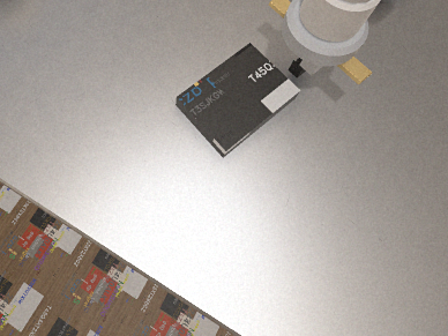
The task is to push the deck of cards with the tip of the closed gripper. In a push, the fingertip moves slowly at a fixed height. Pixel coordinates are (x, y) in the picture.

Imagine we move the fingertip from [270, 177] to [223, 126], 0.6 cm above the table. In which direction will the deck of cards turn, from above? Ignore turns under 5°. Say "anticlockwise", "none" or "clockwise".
clockwise
